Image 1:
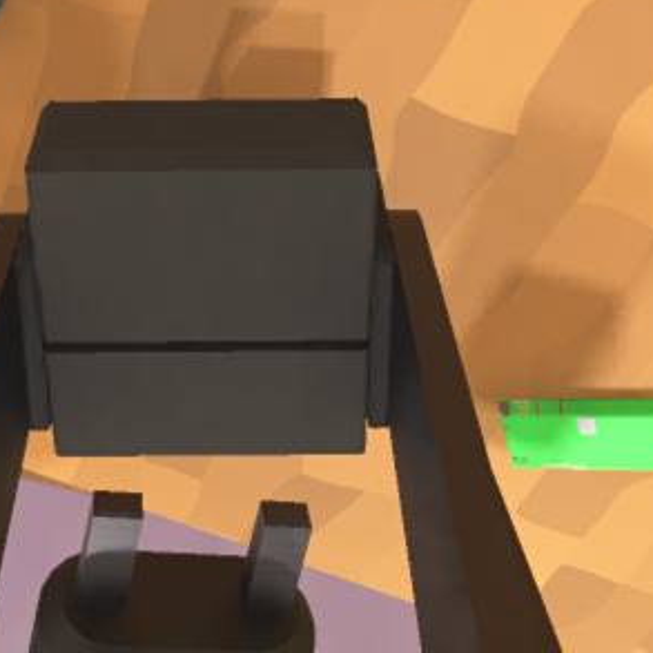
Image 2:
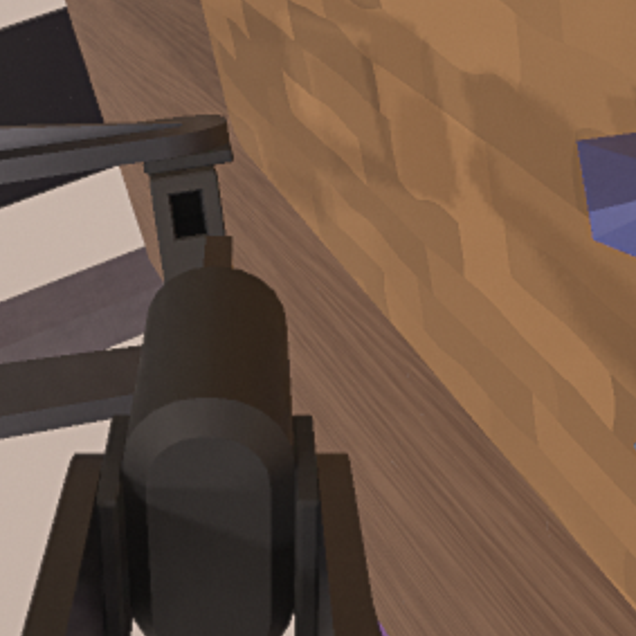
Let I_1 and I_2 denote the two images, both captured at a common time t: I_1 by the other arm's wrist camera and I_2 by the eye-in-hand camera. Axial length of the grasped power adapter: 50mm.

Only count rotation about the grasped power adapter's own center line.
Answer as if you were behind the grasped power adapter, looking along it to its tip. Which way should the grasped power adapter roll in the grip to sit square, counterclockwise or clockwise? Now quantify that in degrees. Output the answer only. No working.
0 degrees
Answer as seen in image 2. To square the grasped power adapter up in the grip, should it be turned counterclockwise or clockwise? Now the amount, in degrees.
0 degrees
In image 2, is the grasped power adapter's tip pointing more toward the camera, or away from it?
away
